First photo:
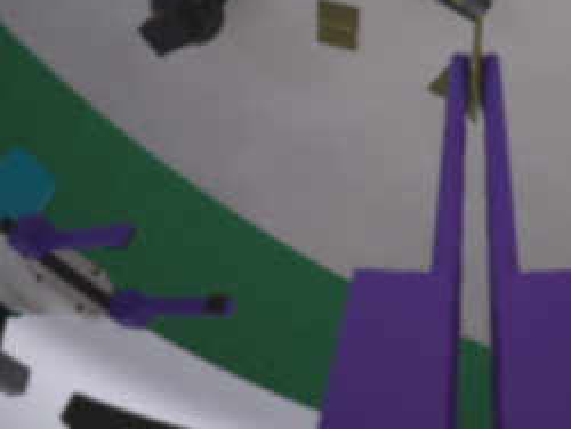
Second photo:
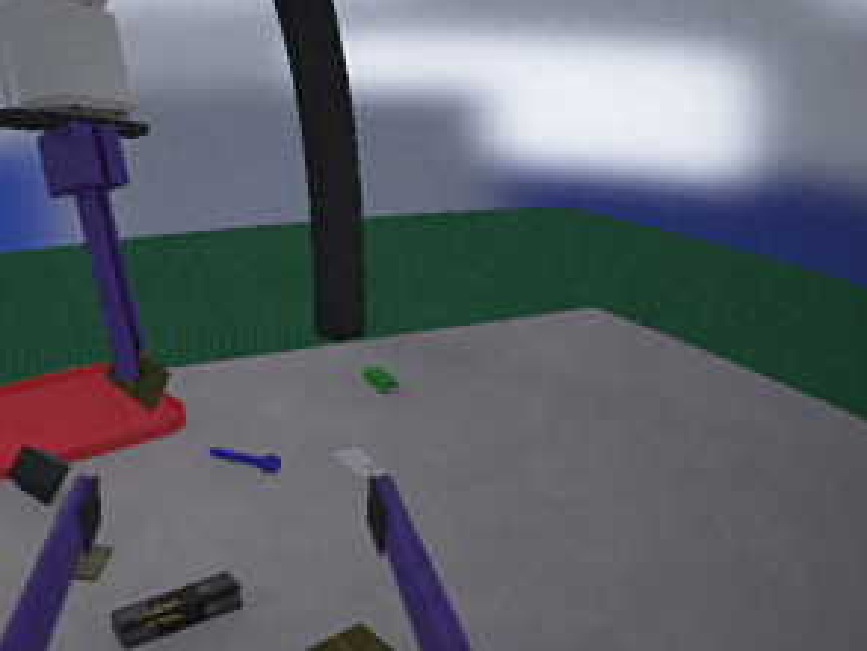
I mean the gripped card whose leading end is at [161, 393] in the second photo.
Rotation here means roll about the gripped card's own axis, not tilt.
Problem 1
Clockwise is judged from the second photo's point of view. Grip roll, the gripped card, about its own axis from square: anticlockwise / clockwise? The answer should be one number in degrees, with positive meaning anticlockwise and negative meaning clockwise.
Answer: 4
